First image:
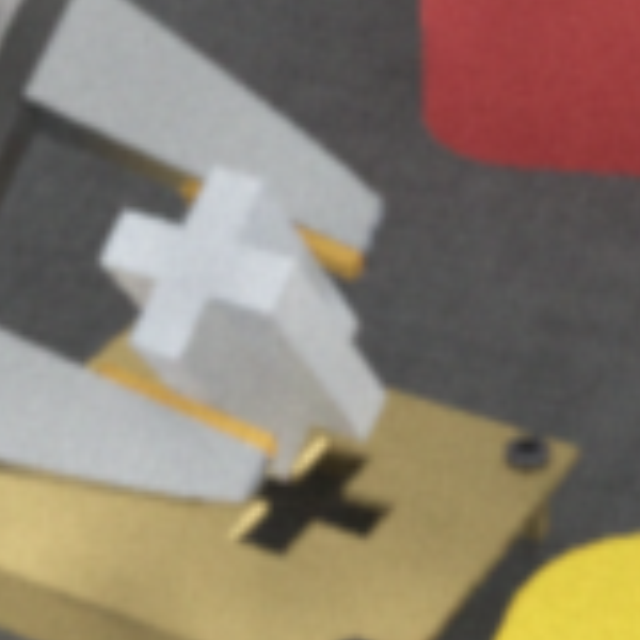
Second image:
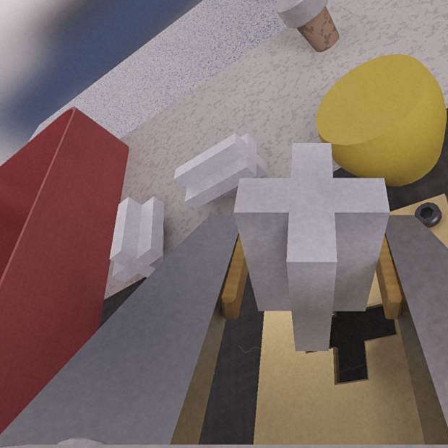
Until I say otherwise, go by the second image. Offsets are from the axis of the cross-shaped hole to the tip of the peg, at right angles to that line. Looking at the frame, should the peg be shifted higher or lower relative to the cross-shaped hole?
Lower
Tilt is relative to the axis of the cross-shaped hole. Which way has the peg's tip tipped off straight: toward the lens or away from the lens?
Away from the lens, by 25°.
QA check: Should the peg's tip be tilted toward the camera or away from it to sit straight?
The tip should be tilted 25° toward the camera.
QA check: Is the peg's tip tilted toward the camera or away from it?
The tip is tilted 25° away from the camera.
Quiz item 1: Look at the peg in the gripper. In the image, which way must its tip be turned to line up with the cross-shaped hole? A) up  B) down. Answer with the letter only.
A
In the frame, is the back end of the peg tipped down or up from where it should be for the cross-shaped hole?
up
